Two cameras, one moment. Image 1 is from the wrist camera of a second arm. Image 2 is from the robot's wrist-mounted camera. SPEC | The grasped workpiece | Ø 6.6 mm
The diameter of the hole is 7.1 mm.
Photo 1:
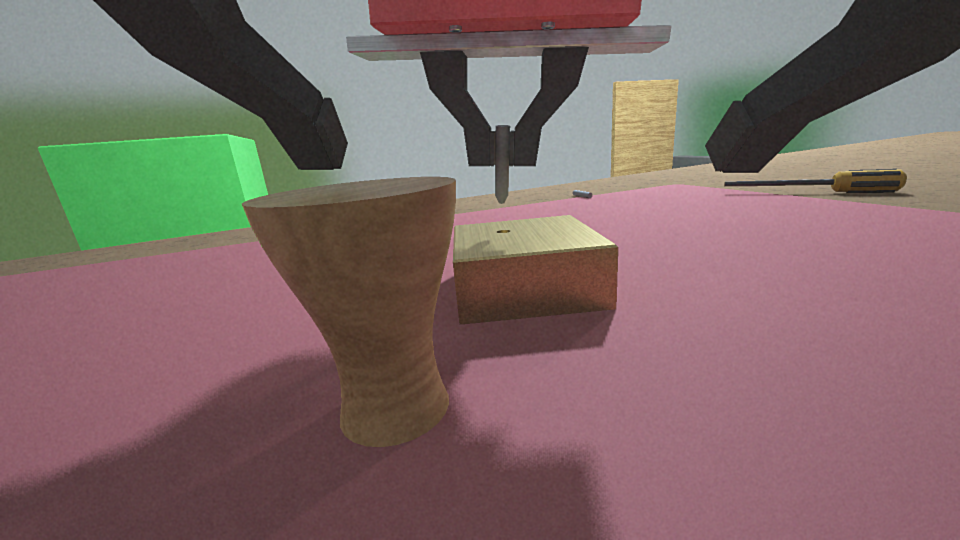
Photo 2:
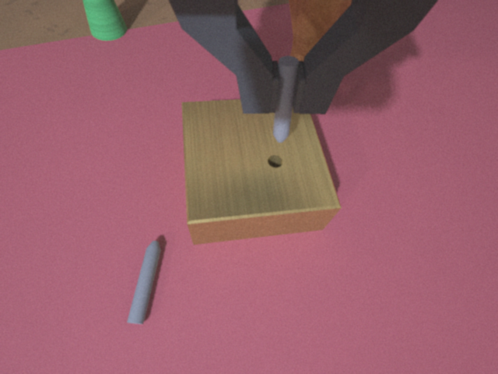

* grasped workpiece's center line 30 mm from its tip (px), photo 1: (502, 138)
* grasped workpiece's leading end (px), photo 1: (501, 202)
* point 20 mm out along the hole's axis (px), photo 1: (500, 191)
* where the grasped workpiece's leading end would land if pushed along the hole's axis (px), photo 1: (503, 231)
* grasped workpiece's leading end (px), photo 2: (280, 140)
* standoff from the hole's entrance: 14.4 mm
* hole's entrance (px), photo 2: (275, 161)

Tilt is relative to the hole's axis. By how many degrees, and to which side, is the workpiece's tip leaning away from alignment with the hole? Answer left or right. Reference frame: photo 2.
6.8 degrees, right

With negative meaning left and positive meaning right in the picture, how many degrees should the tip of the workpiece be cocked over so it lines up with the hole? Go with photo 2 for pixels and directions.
-6.8°
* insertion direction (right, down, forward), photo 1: [0.08, 0.94, 0.32]
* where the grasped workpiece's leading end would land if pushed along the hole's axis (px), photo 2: (275, 159)
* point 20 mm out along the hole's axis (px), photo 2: (282, 133)

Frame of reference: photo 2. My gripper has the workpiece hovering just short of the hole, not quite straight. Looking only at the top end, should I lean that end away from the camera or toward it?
Toward the camera.

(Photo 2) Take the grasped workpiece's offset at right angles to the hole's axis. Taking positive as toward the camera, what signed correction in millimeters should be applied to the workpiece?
+0.9 mm

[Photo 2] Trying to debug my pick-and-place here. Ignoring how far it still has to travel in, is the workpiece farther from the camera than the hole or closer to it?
Farther
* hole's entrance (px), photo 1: (503, 231)
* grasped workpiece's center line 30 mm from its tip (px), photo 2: (287, 75)

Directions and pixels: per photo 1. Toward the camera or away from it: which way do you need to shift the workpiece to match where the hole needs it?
Away

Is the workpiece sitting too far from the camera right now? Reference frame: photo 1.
No
